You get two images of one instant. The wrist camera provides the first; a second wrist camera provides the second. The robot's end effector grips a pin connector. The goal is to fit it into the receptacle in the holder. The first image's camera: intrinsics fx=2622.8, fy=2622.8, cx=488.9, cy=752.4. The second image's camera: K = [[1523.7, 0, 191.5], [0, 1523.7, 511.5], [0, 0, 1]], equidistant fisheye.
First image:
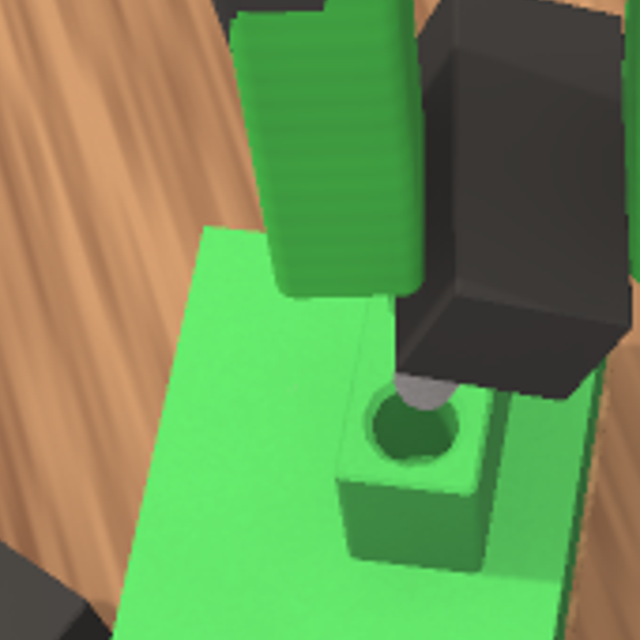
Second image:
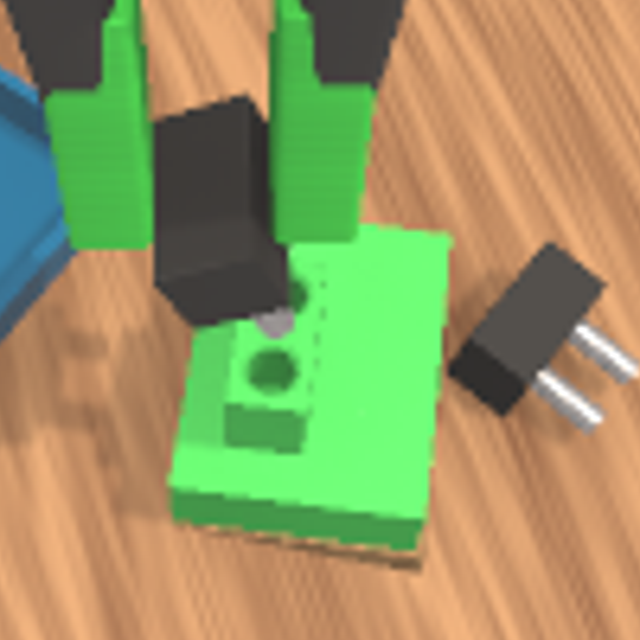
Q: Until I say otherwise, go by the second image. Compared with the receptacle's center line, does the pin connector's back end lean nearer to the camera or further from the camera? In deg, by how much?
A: further, 1 degree
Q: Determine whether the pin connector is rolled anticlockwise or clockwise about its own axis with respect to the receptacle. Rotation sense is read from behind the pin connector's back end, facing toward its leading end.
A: anticlockwise
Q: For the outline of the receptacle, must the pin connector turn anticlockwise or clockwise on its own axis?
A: clockwise
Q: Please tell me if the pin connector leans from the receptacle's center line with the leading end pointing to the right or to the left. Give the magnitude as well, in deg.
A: right, 23 degrees
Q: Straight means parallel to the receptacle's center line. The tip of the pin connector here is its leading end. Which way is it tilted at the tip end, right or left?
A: right
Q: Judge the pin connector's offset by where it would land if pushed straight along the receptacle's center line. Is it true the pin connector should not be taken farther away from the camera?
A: Yes
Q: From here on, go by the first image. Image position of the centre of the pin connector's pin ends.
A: [422, 312]
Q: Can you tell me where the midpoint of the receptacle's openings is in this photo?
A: [427, 356]
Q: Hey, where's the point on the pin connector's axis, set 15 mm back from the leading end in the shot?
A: [492, 217]
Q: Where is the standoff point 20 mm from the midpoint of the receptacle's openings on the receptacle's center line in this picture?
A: [413, 217]
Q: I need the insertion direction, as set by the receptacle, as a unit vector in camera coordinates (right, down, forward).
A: [0.03, 0.37, 0.93]
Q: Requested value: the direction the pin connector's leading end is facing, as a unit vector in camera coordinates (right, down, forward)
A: [-0.36, 0.31, 0.88]
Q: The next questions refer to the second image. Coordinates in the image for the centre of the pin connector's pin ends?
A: [276, 285]
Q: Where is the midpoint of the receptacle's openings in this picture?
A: [276, 330]
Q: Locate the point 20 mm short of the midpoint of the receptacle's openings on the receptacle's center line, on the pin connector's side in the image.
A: [279, 254]
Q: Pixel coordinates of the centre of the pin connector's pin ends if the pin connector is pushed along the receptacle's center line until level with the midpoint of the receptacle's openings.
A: [275, 320]
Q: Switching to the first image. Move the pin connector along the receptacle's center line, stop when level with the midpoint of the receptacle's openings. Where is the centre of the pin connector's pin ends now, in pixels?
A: [428, 373]
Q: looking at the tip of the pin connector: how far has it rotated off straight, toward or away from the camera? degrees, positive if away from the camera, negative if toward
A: +5°
